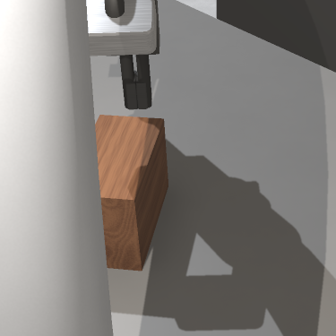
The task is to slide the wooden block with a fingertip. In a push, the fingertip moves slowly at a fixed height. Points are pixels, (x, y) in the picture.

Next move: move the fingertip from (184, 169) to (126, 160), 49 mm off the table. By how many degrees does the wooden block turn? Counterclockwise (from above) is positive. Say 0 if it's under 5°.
31
